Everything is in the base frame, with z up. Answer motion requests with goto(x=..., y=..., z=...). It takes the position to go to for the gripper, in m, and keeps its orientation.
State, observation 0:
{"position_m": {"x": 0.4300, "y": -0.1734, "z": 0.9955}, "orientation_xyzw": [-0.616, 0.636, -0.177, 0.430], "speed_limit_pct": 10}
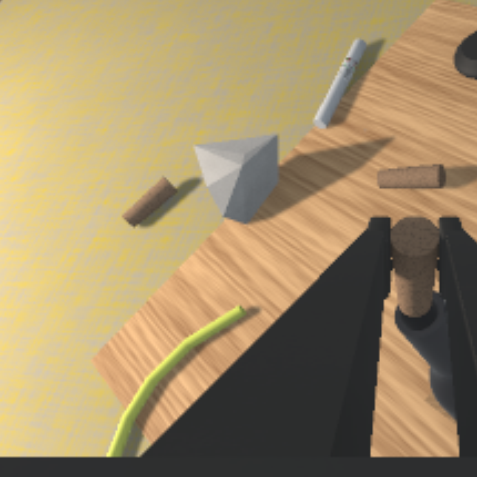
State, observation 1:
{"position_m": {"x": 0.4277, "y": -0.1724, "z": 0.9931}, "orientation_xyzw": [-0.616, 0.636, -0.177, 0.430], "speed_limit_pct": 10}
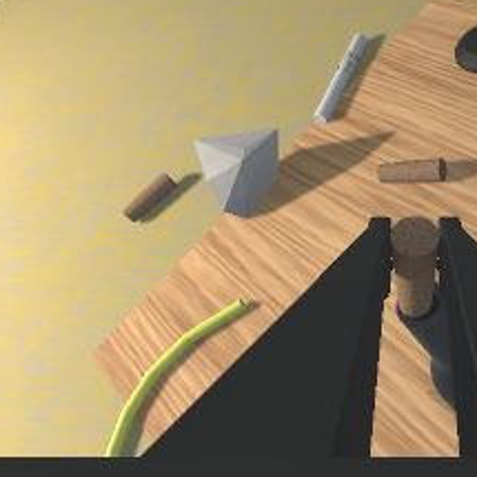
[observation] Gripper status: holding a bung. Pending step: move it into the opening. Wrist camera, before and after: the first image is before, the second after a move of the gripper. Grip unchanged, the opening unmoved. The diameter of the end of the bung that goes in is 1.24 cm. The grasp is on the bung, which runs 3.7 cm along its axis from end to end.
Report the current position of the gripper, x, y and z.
{"x": 0.4277, "y": -0.1724, "z": 0.9931}

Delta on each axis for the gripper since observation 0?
{"x": -0.0023, "y": 0.0010, "z": -0.0024}

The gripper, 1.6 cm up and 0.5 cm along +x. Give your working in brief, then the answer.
Now at {"x": 0.4277, "y": -0.1724, "z": 0.9931}
Move by {"x": 0.0050, "y": 0.0000, "z": 0.0160}
x: 0.4277 + 0.0050 = 0.4327
y: -0.1724 + 0.0000 = -0.1724
z: 0.9931 + 0.0160 = 1.0091
=> goto(x=0.4327, y=-0.1724, z=1.0091)
